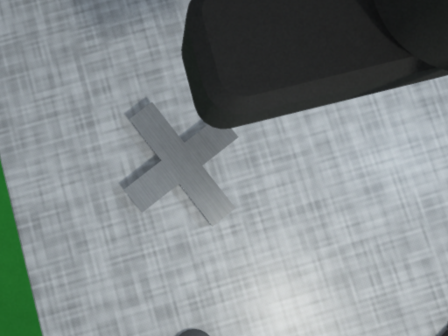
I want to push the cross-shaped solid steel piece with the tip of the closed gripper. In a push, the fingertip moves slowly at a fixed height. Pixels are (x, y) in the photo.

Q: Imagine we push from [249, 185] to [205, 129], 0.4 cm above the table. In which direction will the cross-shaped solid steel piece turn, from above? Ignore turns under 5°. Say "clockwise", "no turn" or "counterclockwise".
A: counterclockwise

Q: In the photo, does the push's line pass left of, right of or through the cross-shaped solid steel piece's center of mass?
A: Right of it

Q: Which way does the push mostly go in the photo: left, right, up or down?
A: up
